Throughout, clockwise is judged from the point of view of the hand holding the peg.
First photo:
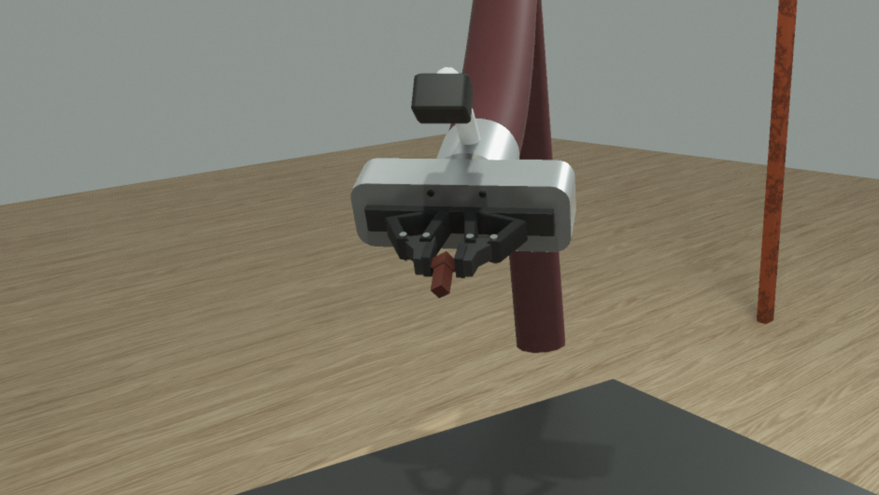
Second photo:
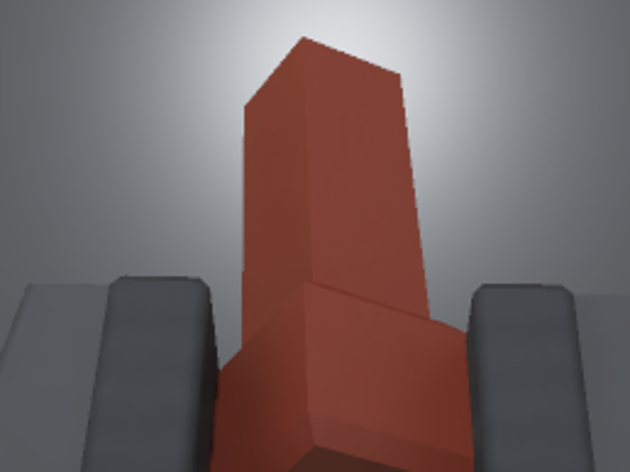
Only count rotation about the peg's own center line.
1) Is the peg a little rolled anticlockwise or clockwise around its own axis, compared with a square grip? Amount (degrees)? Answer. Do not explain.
clockwise, 31 degrees
